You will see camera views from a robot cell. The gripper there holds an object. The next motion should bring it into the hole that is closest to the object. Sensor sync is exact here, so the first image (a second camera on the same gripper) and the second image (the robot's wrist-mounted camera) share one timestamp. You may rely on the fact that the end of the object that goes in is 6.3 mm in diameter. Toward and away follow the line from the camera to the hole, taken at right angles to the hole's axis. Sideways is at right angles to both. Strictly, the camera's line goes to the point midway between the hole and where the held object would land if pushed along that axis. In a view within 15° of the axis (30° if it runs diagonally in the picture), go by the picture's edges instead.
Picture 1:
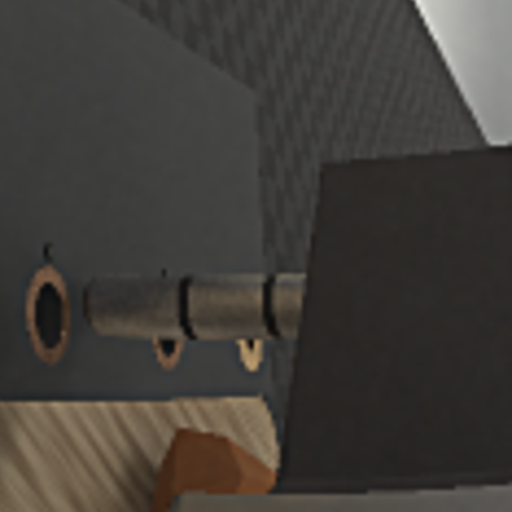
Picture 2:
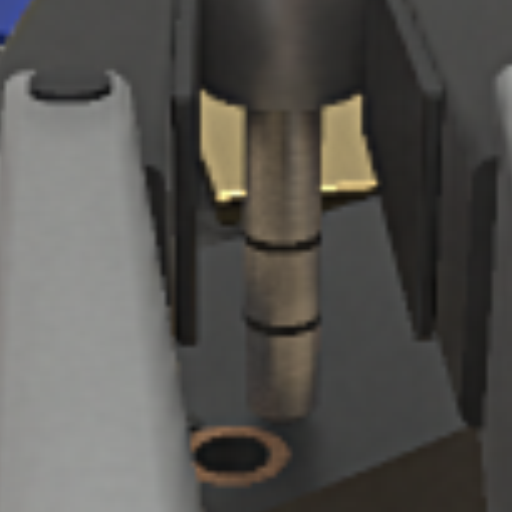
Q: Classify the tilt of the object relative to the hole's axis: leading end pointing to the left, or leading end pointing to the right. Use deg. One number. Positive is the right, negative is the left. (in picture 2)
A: 0
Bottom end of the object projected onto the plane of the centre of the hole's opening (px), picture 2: (281, 424)
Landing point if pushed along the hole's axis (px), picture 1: (76, 303)
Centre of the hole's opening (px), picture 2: (232, 455)
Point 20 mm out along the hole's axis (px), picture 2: (230, 240)
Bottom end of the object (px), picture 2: (282, 410)
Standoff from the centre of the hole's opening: 1 mm
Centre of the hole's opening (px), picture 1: (49, 315)
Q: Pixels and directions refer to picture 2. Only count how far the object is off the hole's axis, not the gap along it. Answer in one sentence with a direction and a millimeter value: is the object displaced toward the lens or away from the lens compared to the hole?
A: It is displaced 5 mm away from the lens.
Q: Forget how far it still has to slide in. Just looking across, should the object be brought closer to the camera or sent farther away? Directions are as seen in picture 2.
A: closer
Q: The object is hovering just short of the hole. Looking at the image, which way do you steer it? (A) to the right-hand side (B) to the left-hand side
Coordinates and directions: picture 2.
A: B
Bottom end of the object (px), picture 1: (91, 304)
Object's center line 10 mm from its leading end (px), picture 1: (199, 307)
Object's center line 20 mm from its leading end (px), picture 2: (282, 199)
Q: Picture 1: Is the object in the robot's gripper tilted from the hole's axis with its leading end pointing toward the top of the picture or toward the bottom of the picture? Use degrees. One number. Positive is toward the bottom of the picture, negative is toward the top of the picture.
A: 0
